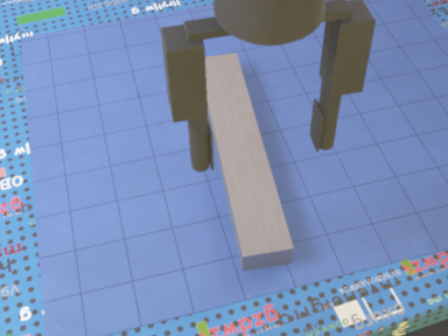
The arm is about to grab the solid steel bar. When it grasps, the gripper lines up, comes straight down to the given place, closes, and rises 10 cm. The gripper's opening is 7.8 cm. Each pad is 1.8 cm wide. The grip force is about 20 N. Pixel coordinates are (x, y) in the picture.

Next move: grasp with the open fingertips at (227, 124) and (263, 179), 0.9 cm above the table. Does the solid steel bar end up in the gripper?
No.
